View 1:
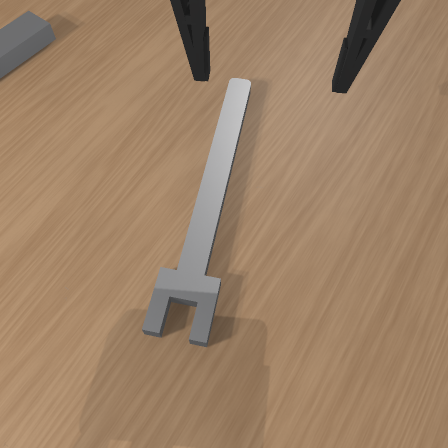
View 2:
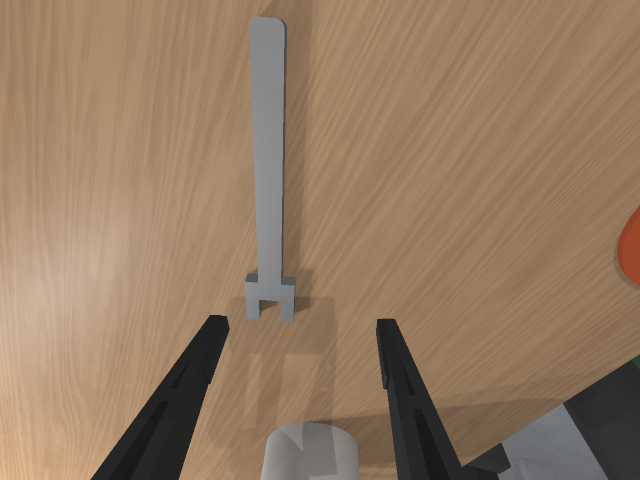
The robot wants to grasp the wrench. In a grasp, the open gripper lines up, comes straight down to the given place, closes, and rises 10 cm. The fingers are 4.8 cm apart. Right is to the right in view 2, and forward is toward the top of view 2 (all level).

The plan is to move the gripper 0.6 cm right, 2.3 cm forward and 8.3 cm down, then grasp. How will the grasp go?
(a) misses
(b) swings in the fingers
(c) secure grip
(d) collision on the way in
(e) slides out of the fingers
d

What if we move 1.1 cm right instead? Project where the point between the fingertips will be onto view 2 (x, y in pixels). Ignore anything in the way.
(334, 324)

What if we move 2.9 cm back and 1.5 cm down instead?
(307, 345)

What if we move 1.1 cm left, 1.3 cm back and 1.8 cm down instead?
(279, 312)

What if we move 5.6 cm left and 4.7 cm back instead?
(168, 400)
